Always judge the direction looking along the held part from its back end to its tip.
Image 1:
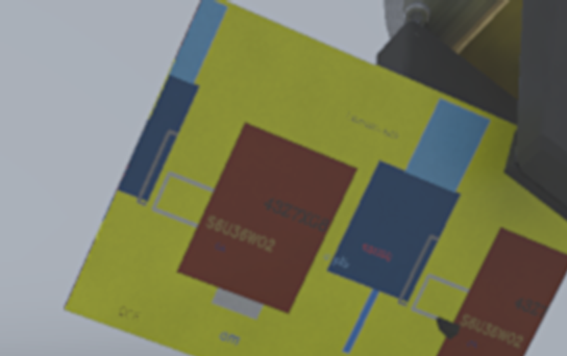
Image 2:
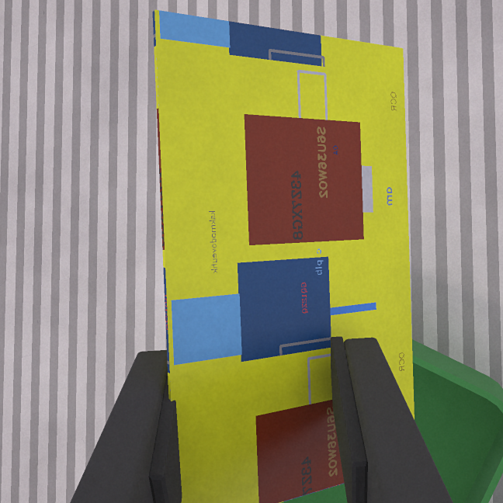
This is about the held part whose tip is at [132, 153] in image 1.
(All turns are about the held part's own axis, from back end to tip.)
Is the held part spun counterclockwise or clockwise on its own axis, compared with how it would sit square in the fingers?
clockwise

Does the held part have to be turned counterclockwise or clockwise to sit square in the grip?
counterclockwise

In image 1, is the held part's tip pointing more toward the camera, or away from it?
toward
